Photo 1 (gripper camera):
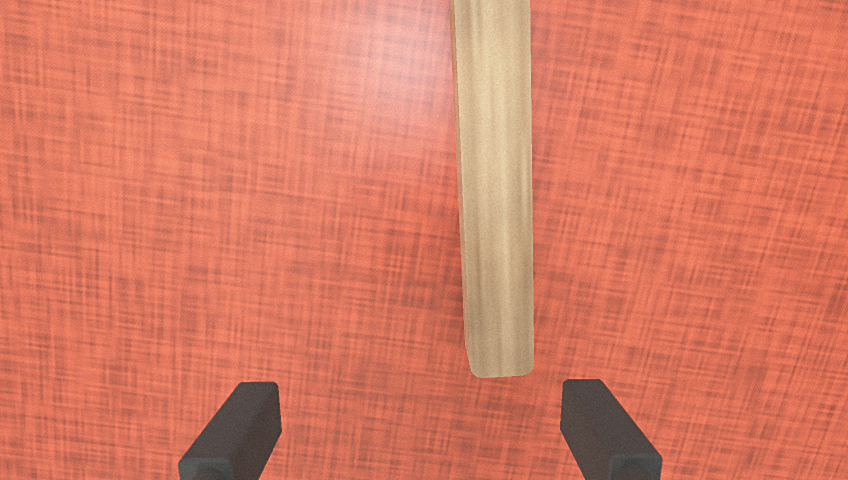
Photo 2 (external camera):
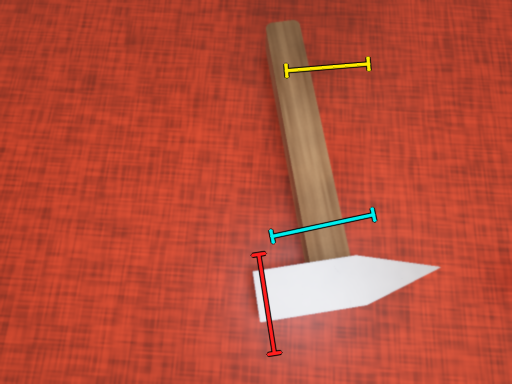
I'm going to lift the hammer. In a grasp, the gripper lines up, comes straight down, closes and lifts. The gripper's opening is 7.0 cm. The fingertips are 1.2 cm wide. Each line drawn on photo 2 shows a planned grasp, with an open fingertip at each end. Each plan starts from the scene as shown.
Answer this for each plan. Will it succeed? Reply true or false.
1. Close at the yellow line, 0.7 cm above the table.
false
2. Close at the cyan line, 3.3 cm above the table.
false
